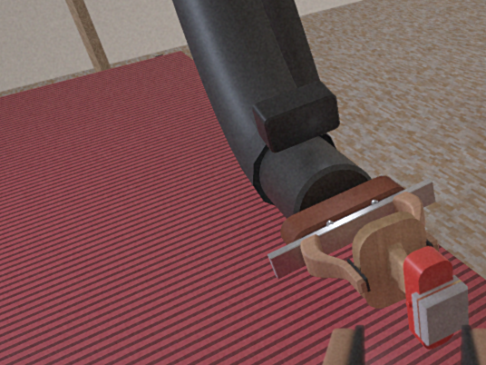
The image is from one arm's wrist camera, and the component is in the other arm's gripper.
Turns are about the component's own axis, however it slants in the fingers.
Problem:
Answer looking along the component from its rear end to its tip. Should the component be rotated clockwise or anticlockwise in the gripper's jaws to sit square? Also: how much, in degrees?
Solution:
Clockwise, 5°
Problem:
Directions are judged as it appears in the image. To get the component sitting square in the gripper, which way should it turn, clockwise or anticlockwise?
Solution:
Anticlockwise
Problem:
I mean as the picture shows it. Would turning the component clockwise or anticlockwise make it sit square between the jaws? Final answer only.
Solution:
Anticlockwise
